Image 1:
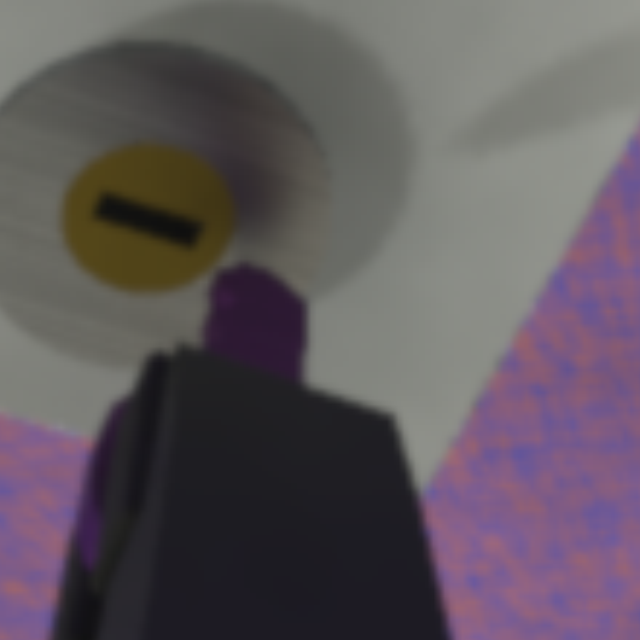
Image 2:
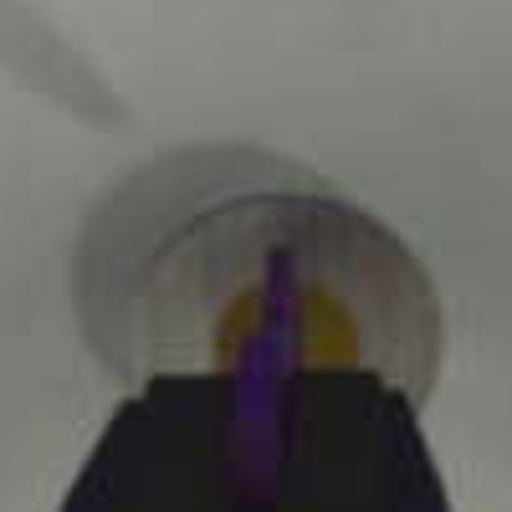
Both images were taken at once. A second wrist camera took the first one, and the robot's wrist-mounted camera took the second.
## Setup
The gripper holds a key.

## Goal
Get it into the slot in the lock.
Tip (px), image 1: [254, 278]
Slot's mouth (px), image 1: [148, 220]
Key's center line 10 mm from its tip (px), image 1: [249, 340]
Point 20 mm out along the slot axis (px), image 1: [153, 354]
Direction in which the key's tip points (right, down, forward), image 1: [0.00, -0.49, 0.87]
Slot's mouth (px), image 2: [287, 346]
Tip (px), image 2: [285, 274]
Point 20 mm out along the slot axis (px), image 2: [277, 444]
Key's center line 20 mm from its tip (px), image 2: [275, 390]
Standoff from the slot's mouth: 4 mm
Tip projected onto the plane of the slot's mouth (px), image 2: [286, 259]
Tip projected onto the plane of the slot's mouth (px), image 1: [251, 255]
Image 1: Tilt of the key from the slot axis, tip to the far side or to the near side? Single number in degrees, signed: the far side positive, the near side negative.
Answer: 3
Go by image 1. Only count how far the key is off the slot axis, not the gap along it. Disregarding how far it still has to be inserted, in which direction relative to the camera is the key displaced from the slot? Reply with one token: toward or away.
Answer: away
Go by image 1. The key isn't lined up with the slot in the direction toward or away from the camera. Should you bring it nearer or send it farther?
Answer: Nearer
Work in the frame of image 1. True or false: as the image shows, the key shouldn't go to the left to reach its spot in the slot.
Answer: False
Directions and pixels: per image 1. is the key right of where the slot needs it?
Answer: yes
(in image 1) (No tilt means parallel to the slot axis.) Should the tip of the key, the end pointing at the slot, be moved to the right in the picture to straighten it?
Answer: No
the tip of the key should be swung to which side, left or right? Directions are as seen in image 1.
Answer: left
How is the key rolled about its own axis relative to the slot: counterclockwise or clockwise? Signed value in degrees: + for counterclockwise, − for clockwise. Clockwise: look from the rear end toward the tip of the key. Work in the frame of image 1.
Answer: 2
